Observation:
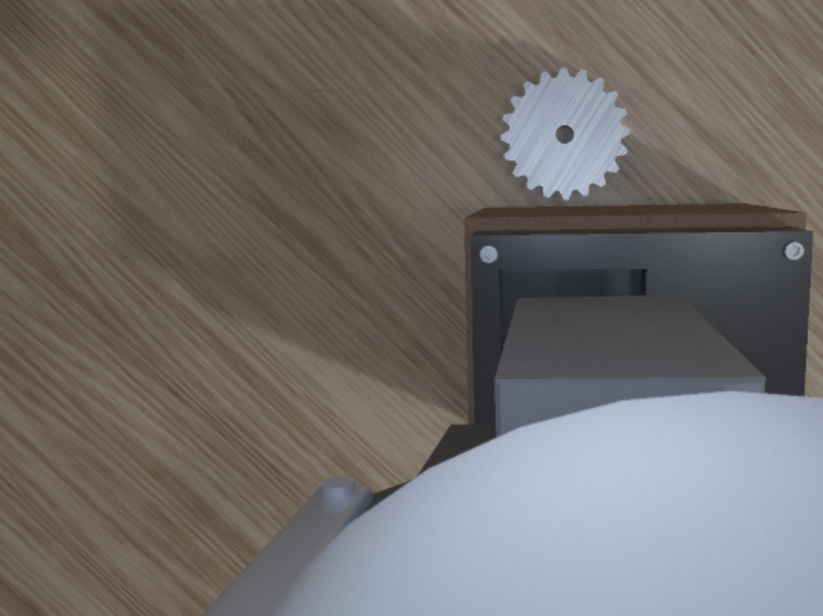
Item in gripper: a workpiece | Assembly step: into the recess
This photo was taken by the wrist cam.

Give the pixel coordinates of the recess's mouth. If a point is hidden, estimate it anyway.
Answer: (572, 341)
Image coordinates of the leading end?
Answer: (598, 374)
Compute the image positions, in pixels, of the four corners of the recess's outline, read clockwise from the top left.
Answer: (498, 270), (646, 268), (644, 411), (500, 410)
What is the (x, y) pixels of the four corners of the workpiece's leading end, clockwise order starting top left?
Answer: (521, 300), (676, 298), (674, 446), (524, 446)
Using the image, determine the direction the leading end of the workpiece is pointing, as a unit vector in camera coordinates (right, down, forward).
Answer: [0.09, -0.18, 0.98]
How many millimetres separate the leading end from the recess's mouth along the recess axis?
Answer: Hard to tell when looking along the axis: probably 24 to 51 mm. A side view would settle it.
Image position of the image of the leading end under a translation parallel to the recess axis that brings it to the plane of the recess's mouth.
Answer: (591, 340)
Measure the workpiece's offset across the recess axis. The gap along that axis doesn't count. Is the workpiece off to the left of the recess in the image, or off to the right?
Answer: It's off to the right.
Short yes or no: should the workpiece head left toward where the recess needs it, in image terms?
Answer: Yes
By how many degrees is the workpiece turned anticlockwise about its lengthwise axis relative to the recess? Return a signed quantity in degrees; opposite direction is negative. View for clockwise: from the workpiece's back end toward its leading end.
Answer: +1
